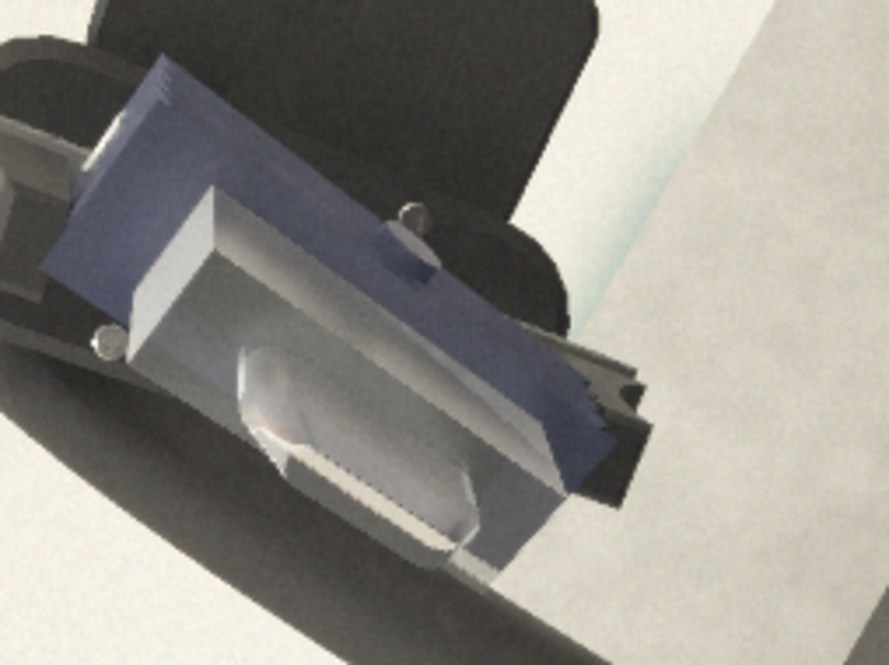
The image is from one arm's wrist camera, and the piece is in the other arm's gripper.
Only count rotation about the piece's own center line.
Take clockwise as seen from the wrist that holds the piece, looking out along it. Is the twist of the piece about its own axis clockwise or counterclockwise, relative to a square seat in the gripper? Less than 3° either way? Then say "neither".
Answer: Counterclockwise
